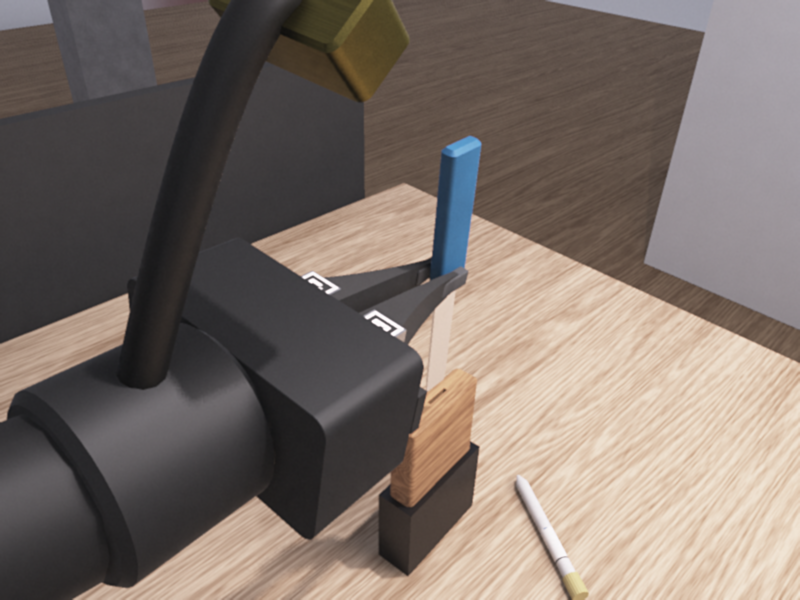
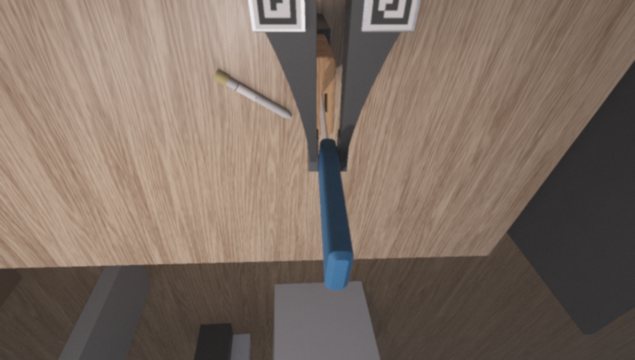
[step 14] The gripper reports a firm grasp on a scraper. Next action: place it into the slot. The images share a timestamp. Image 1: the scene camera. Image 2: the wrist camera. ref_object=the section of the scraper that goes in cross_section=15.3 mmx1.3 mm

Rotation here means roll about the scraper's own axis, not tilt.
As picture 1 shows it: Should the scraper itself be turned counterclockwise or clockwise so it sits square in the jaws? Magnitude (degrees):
counterclockwise, 4°

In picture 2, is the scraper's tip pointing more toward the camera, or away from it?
away
